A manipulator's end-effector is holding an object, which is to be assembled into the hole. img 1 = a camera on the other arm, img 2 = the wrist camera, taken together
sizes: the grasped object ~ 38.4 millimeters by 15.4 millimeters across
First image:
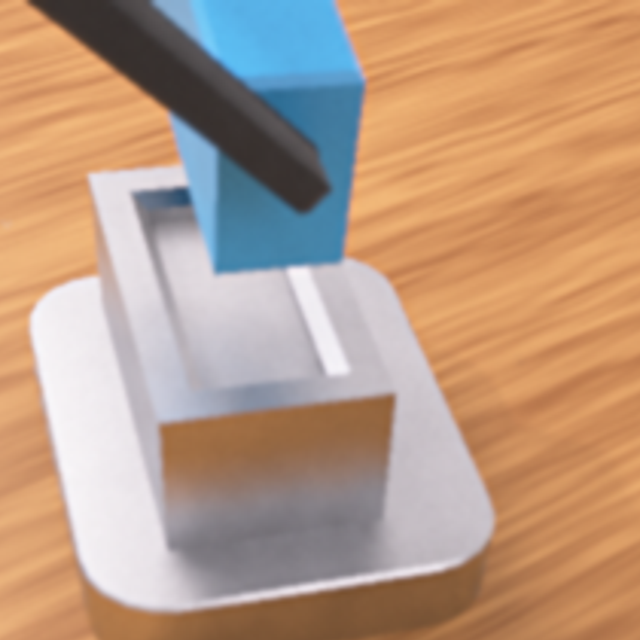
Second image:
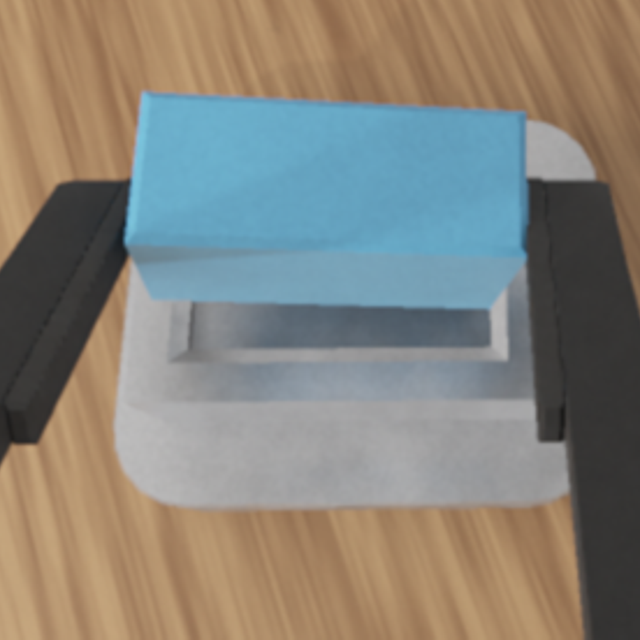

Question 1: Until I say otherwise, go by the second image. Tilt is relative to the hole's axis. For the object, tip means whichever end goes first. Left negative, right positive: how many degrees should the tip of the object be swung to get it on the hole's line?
8°
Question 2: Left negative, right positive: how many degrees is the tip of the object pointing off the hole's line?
-8°
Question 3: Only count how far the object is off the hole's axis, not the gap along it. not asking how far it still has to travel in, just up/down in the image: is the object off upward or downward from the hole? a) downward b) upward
b
